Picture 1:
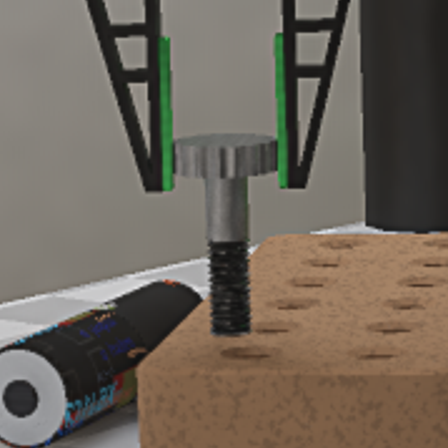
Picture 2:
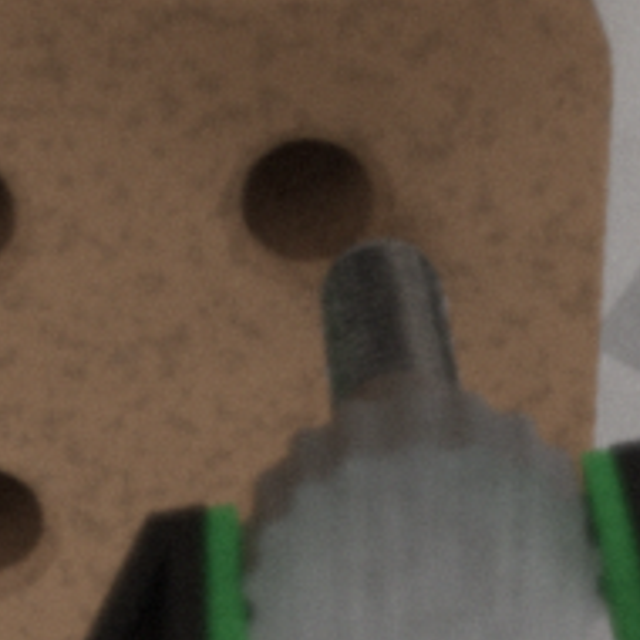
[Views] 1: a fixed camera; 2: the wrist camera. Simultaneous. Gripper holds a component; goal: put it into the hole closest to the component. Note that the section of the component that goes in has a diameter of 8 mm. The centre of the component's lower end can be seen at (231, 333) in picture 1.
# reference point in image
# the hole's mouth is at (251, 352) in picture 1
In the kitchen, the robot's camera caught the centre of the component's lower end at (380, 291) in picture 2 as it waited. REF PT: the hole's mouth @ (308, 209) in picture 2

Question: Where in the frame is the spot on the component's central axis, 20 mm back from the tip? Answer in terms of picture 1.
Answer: (227, 223)
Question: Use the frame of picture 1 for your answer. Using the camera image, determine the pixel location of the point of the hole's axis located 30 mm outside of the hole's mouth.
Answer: (245, 186)
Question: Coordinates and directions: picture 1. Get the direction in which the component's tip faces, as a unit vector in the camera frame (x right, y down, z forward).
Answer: [0.03, 0.99, 0.13]
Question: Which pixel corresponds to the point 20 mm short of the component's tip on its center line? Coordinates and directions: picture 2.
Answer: (403, 451)
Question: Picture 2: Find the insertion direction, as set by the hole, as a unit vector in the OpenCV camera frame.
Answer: [-0.05, -0.58, 0.81]
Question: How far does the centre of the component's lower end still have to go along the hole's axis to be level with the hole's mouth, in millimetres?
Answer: 2.6 mm
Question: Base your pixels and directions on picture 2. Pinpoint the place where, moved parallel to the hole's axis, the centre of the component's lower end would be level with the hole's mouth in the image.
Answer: (378, 273)
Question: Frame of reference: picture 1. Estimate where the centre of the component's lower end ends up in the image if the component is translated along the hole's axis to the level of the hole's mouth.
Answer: (231, 347)
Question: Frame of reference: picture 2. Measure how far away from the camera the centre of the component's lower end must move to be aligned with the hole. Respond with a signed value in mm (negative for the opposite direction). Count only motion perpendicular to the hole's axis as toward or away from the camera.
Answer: -5.1
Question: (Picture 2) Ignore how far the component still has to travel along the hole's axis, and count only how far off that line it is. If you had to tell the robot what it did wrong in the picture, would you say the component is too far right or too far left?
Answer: I'd say it's too far right.
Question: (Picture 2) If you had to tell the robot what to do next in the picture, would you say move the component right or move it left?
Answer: I'd say move it left.
